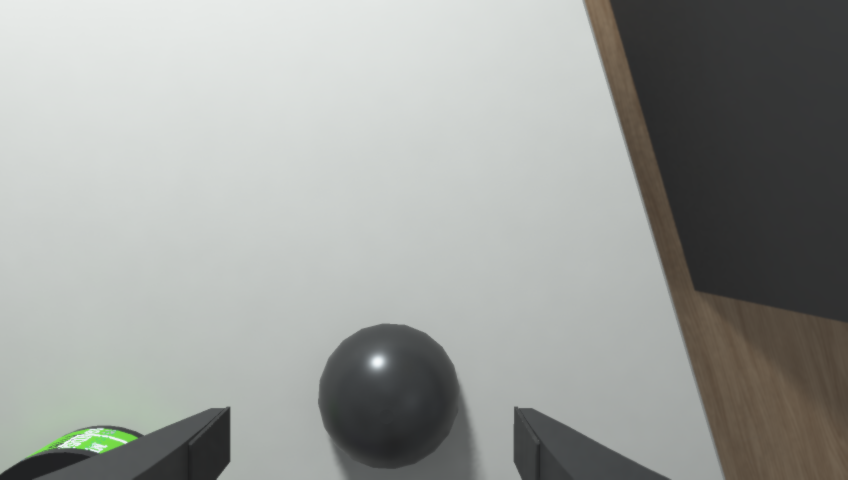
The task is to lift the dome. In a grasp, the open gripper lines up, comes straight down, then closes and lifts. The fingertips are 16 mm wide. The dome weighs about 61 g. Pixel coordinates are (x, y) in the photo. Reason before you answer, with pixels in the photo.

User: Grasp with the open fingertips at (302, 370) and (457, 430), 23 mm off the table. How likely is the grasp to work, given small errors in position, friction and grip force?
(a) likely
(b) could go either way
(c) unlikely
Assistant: Way in: clear.
The fingers overlap it by 14 mm from their tips.
They meet a corner or a slope.
That's too steep for friction to hold.
Answer: c
